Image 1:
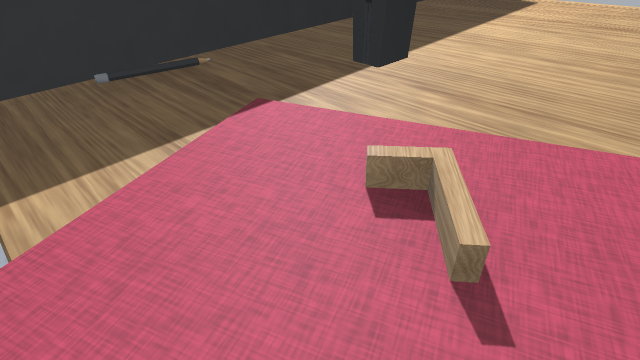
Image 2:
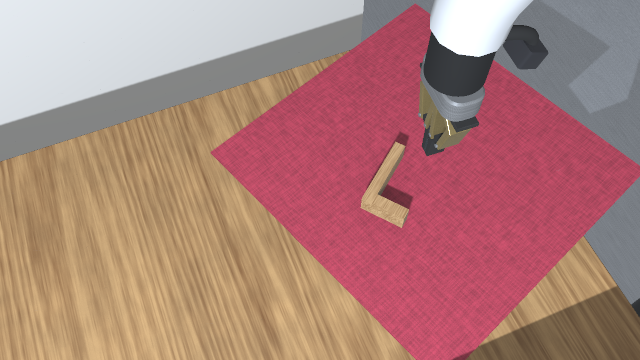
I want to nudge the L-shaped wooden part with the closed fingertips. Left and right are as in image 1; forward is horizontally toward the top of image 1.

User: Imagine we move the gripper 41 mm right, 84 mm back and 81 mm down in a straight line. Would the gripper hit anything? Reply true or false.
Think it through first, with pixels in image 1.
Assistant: Path of the gripper's tip: (380, 59) to (500, 328)
Height above the table: 104 mm to 22 mm
Nothing is in the way.
Answer: false
